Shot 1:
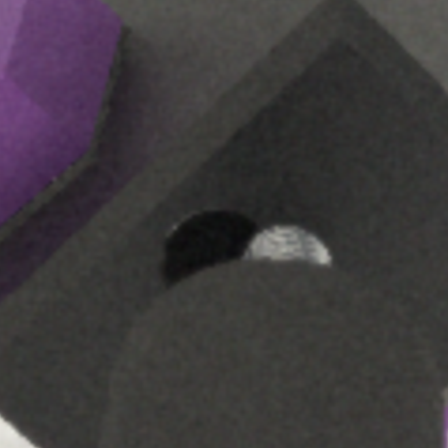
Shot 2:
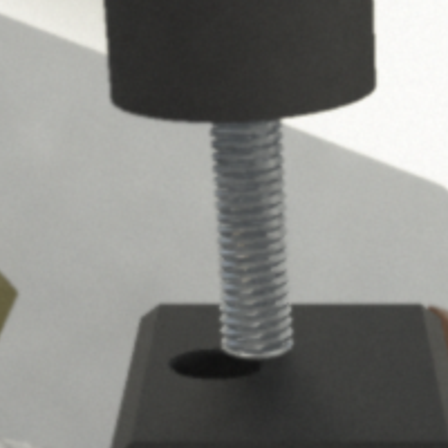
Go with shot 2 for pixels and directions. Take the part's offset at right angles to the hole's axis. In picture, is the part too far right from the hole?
Yes

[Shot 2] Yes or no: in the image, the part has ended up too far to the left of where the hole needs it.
No

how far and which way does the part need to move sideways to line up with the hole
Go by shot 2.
3 mm left

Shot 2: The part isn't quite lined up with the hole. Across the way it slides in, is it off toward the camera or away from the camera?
away

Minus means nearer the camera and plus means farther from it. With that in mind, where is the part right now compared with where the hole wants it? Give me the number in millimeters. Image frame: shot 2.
+3 mm

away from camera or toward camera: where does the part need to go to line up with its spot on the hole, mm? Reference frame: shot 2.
toward camera, 3 mm

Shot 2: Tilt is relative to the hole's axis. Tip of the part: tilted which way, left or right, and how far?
2° to the right

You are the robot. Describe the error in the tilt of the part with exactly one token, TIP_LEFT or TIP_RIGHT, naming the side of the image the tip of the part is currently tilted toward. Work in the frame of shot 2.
TIP_RIGHT

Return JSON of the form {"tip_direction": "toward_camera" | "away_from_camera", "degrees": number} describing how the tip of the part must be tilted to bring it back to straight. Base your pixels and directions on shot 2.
{"tip_direction": "toward_camera", "degrees": 2}

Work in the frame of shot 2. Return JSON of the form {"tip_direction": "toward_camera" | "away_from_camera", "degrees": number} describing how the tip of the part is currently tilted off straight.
{"tip_direction": "away_from_camera", "degrees": 2}

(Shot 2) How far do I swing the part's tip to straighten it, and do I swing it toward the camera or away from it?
2°, toward the camera
